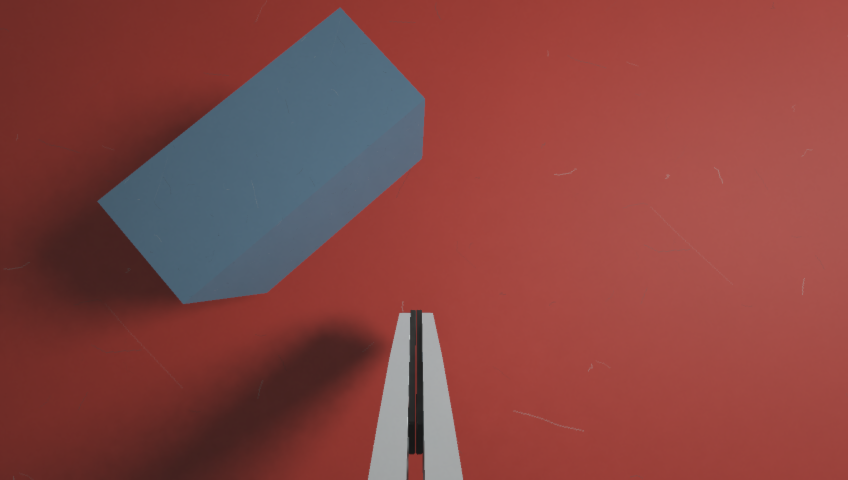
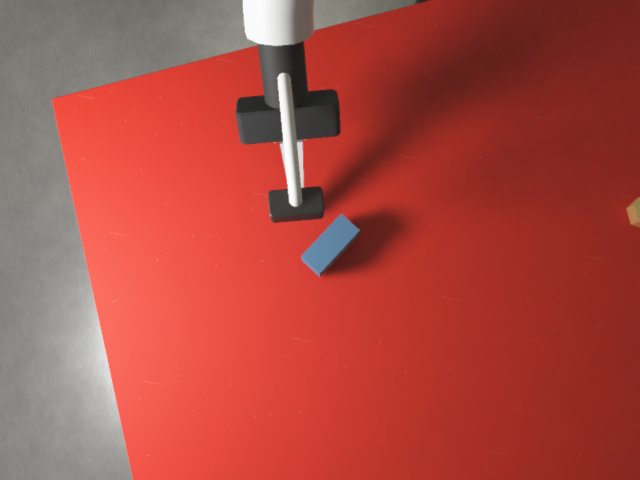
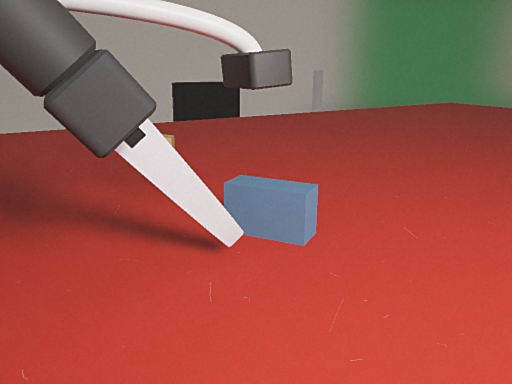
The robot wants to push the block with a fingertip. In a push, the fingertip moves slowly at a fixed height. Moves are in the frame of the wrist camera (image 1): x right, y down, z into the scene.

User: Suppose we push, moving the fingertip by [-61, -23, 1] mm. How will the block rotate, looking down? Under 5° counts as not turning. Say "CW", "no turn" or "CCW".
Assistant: CW

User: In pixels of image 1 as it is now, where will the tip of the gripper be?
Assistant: [219, 251]

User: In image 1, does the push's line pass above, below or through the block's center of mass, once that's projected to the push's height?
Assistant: Below it
